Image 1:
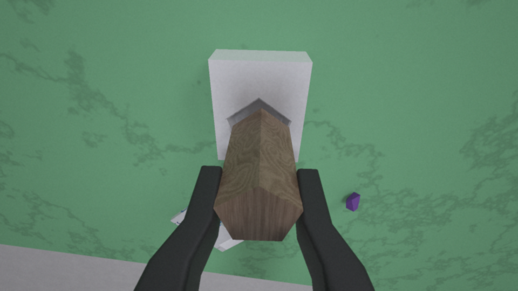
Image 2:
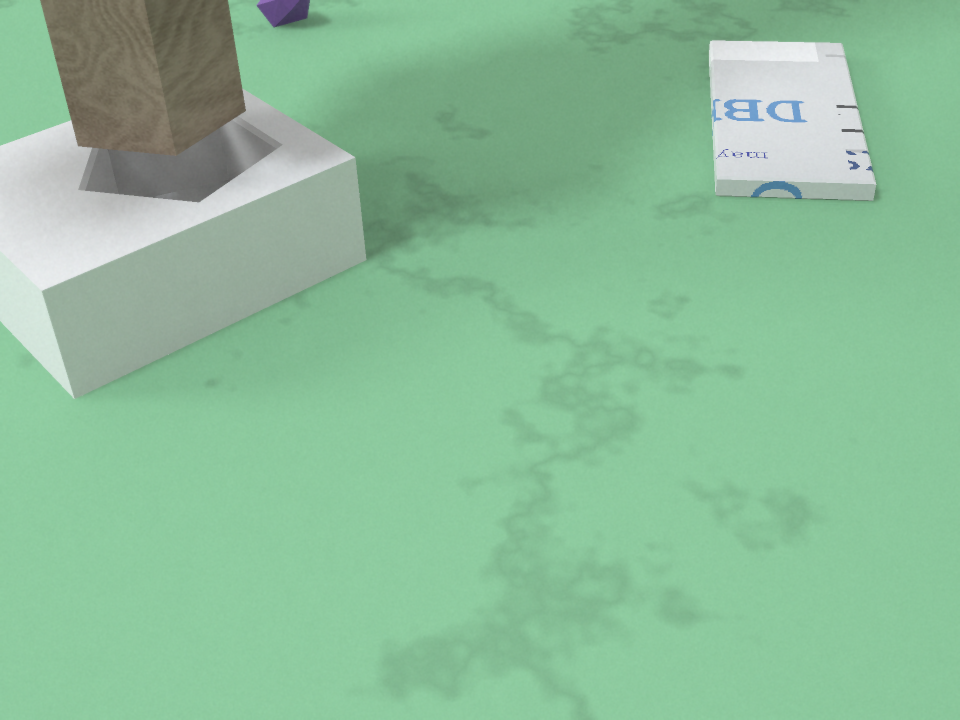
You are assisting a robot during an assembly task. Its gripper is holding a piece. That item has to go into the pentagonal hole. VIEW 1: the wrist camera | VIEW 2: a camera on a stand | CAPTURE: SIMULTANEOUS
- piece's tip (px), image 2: [158, 116]
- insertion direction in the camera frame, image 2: [0.03, 0.78, 0.62]
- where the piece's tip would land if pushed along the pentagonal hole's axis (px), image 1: [260, 127]
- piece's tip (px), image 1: [260, 134]
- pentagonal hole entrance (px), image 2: [175, 151]
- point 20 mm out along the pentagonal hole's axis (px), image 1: [257, 147]
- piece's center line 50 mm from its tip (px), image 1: [258, 193]
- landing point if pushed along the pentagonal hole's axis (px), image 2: [165, 151]
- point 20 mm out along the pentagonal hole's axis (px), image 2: [157, 63]
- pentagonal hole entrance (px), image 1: [258, 129]
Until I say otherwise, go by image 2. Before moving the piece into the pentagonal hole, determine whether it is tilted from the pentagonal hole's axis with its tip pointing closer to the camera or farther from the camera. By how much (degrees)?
farther, 0.1 deg
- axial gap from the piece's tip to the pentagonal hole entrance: 0.008 m
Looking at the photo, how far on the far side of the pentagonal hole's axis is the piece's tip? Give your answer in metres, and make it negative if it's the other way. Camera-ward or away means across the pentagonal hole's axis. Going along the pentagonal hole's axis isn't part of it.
+0.001
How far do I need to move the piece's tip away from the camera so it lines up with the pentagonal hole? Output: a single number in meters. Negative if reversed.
-0.001
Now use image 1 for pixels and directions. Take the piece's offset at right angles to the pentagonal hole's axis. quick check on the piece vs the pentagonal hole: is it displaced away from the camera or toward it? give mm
toward the camera, 1 mm
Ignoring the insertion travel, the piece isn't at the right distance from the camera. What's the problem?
It's too close to the camera.
